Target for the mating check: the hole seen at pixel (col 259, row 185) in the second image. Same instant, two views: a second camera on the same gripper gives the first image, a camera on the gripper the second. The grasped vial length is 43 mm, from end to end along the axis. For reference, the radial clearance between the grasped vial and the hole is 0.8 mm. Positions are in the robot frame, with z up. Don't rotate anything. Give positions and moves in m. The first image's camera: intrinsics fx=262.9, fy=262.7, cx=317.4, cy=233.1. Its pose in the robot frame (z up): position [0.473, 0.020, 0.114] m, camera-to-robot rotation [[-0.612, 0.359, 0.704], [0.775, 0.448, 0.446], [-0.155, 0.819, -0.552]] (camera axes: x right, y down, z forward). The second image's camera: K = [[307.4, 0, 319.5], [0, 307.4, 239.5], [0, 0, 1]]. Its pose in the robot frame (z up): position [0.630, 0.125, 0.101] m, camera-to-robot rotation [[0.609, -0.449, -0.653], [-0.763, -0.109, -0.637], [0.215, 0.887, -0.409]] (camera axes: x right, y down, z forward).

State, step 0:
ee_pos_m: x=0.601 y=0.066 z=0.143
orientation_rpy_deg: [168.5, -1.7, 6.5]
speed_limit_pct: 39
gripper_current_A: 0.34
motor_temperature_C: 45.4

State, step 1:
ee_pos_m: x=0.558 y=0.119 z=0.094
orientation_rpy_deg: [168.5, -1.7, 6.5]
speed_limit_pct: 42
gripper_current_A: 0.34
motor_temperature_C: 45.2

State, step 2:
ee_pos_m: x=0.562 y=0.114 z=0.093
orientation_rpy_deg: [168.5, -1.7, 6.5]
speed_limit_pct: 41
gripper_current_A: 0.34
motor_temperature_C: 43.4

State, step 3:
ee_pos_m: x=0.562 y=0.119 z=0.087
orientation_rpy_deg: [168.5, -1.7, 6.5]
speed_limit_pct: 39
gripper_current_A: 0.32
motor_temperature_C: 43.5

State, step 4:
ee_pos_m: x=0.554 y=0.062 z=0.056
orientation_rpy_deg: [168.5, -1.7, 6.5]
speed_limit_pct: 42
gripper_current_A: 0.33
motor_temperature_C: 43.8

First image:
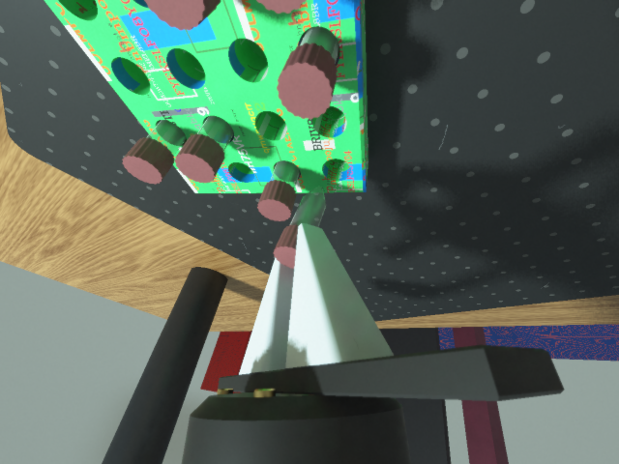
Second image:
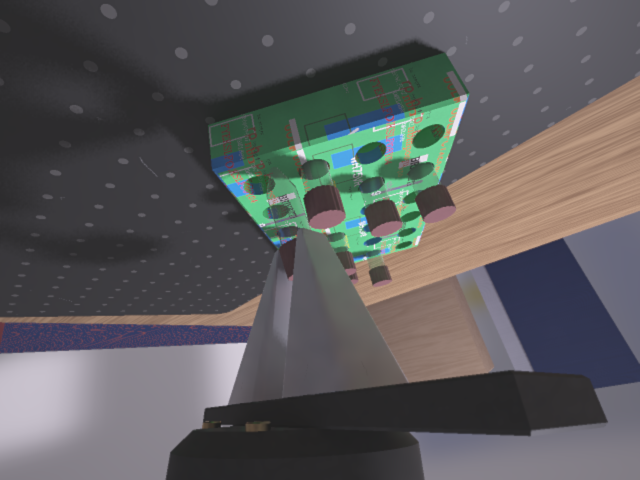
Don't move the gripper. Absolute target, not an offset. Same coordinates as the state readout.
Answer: x=0.554 y=0.062 z=0.056
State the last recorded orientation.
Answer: [168.5, -1.7, 6.5]
